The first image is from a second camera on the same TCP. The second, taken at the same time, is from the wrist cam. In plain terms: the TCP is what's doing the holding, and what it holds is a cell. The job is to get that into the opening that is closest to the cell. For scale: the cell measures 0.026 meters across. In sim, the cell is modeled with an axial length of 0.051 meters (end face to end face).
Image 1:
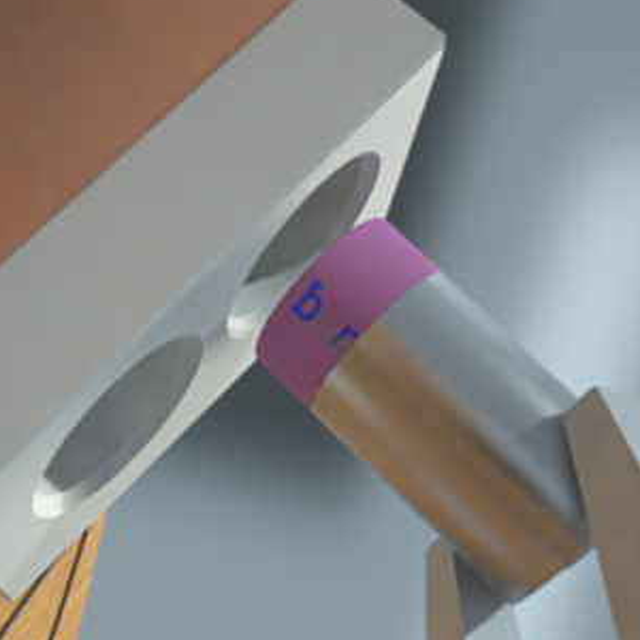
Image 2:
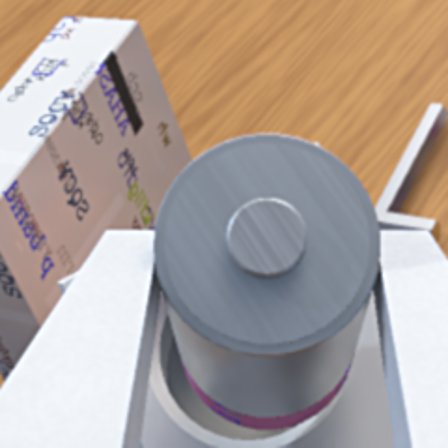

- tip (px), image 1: (318, 289)
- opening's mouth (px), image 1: (304, 249)
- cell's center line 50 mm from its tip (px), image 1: (582, 539)
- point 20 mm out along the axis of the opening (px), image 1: (412, 340)
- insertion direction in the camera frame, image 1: [-0.73, -0.67, 0.14]
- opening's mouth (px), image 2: (248, 343)
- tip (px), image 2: (267, 339)
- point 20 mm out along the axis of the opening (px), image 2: (243, 302)
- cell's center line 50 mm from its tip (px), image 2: (267, 239)
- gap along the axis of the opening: 0.5 cm
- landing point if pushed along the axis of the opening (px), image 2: (267, 349)
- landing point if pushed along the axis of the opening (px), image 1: (292, 267)

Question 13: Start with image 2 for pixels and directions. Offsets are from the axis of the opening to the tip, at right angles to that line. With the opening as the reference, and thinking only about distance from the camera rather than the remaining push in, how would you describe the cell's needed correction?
Further from the camera

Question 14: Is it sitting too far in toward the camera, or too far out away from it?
Too far in toward the camera

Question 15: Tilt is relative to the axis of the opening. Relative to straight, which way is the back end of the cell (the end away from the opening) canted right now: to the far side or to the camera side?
Camera side

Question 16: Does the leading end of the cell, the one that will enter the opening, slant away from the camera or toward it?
away
